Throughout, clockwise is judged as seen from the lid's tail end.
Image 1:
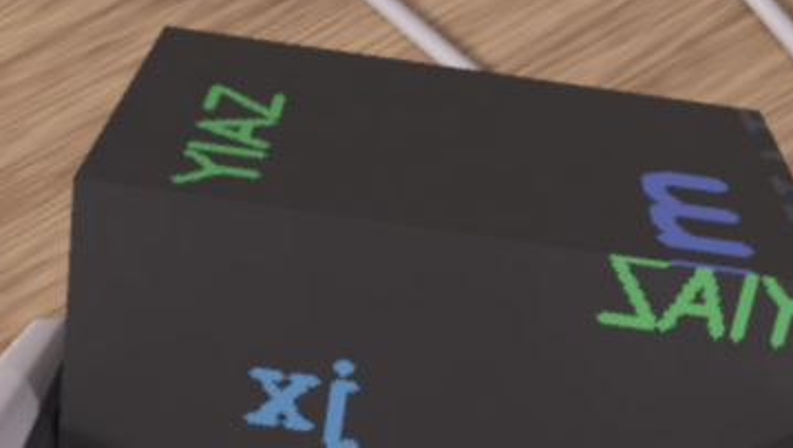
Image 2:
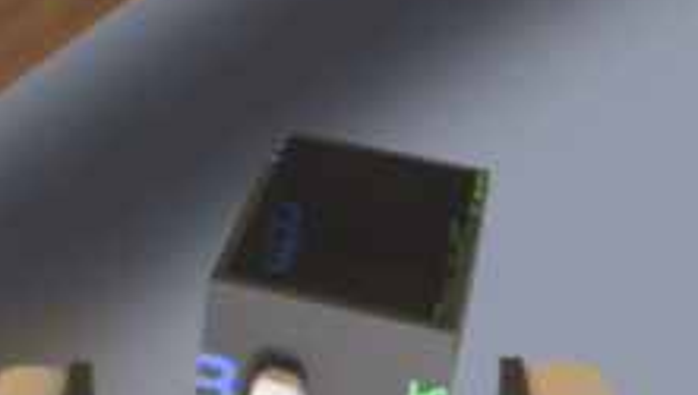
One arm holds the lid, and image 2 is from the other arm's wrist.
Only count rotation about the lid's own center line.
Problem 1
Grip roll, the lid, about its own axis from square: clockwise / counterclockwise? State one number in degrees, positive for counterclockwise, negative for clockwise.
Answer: -9

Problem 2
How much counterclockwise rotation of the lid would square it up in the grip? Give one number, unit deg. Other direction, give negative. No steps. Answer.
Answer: +9
